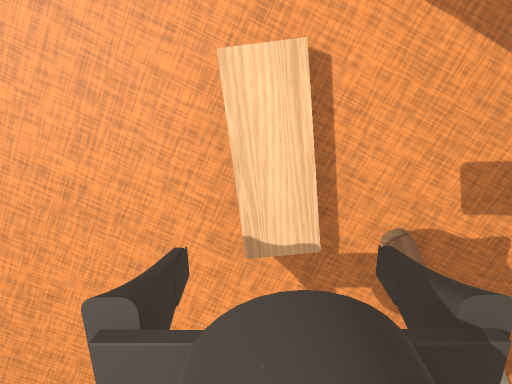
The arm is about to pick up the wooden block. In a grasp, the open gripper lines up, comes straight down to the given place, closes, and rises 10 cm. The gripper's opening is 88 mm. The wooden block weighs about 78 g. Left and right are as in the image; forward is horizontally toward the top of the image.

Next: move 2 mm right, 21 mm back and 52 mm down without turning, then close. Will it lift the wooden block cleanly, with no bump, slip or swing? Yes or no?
Yes

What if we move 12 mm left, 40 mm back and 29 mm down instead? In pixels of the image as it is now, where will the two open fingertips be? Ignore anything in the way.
(182, 296) and (332, 295)

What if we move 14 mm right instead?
(218, 261) and (407, 260)

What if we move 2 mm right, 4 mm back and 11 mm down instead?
(196, 257) and (372, 255)

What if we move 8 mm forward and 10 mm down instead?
(192, 237) and (372, 235)

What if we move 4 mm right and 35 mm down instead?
(208, 230) and (363, 229)

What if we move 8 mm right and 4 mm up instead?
(202, 266) and (397, 264)

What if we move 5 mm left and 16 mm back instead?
(180, 290) and (363, 289)
